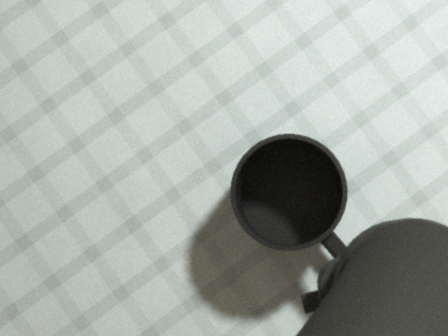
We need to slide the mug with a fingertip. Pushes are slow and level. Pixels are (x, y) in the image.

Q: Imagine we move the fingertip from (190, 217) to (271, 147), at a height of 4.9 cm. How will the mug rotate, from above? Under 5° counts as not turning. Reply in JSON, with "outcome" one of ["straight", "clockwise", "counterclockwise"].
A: {"outcome": "clockwise"}
